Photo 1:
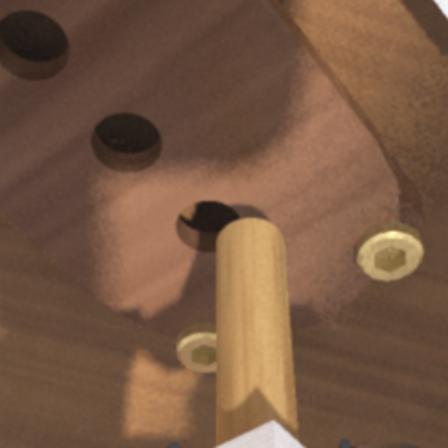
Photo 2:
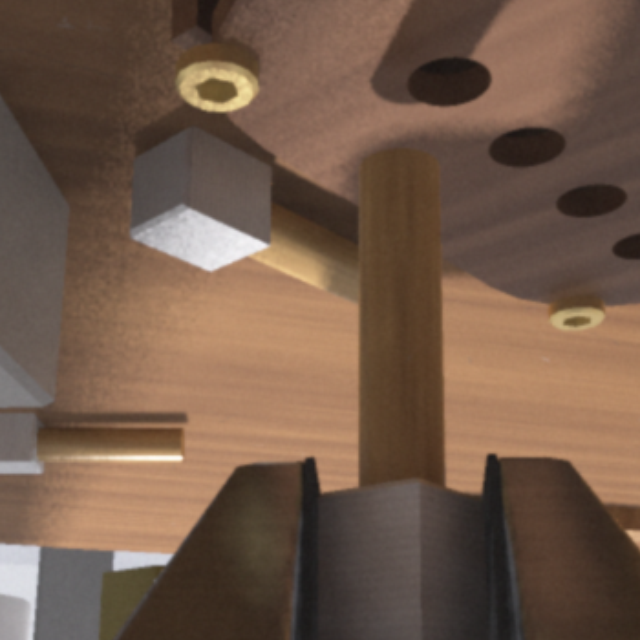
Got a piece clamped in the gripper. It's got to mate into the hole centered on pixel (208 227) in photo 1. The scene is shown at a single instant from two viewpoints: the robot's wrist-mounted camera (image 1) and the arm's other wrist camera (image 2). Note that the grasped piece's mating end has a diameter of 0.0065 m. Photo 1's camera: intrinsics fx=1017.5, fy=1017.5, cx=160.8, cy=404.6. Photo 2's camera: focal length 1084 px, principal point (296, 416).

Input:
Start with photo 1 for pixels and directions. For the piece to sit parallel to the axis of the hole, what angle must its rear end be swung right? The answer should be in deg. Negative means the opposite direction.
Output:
-0.7

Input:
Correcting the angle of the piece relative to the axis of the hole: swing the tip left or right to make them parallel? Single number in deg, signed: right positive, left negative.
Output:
+0.7

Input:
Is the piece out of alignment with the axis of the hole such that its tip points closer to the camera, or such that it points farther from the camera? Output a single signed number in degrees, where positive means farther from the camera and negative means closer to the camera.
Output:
+1.1

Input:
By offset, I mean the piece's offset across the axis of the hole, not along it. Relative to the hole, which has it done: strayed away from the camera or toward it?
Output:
toward
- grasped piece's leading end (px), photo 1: (250, 245)
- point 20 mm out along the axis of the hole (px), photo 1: (205, 372)
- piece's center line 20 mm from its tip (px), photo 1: (255, 401)
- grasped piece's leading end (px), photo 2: (399, 168)
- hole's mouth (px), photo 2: (449, 82)
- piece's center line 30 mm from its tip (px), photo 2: (402, 532)
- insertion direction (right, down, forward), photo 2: [0.01, -0.96, 0.29]
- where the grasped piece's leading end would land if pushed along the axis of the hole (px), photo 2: (397, 103)
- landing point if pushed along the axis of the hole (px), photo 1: (249, 204)
